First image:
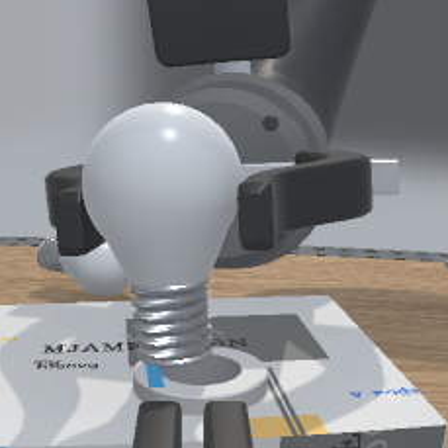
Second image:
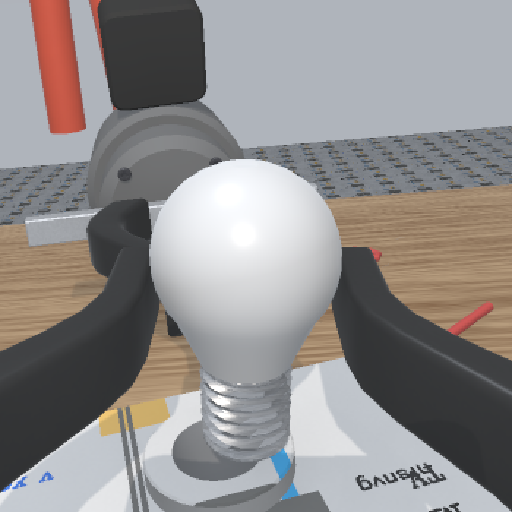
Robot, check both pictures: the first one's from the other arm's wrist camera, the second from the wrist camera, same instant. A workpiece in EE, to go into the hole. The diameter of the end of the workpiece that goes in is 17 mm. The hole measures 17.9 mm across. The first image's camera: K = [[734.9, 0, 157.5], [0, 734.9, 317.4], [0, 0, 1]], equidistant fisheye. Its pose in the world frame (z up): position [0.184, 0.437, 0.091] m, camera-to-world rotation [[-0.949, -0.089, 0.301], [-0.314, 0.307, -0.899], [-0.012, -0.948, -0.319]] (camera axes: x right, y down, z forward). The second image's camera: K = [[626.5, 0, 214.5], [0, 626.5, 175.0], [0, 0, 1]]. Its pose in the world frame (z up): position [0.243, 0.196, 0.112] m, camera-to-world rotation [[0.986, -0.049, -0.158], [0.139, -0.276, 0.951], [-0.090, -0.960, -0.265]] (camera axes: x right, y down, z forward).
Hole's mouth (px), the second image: (218,446)
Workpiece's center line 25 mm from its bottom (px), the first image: (166,239)
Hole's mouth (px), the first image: (200,368)
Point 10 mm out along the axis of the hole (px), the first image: (200,324)
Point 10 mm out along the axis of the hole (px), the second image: (213,401)
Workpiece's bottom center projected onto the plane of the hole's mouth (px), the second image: (247,445)
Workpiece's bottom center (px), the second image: (245,432)

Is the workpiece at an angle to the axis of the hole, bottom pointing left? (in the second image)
Yes

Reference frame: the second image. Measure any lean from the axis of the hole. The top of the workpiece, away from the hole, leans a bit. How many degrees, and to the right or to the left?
4° to the right
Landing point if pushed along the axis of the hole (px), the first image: (174,366)
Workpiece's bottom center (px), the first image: (174,354)
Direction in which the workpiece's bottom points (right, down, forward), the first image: [0.07, 0.96, 0.27]
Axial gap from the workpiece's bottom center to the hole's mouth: 2.8 mm
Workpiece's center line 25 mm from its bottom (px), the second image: (245,316)
